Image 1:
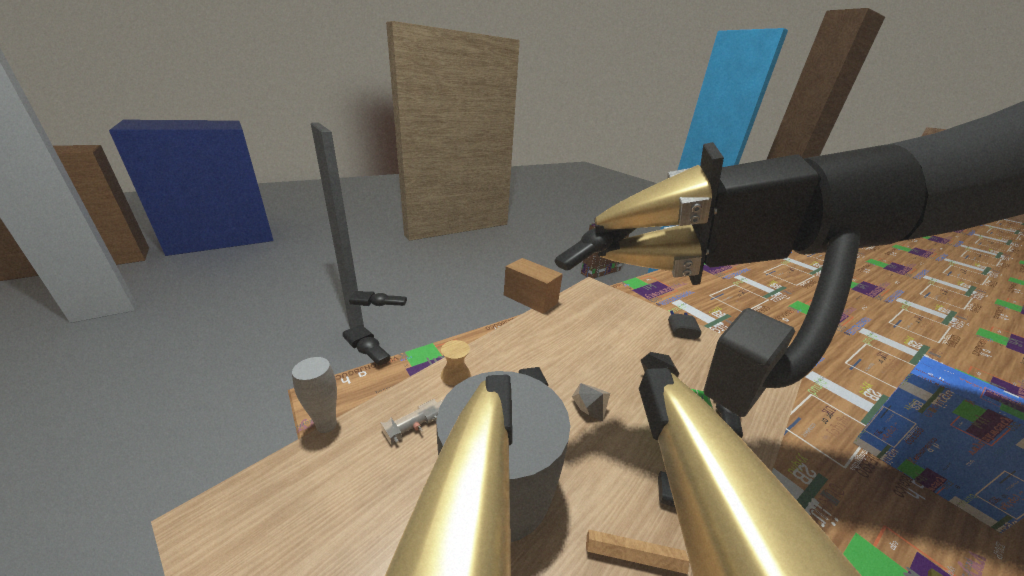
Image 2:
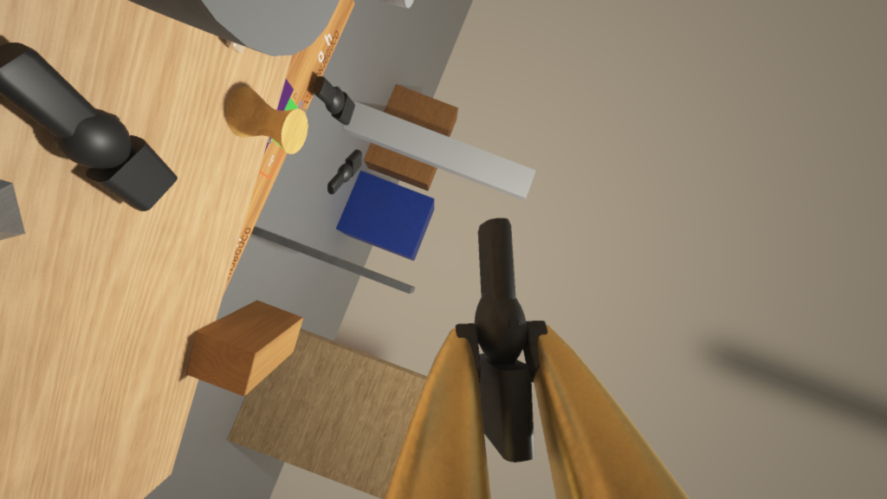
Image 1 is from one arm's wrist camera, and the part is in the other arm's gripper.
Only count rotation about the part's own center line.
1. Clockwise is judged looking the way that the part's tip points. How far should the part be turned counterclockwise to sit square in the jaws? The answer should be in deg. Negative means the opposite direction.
13

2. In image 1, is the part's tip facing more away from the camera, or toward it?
toward
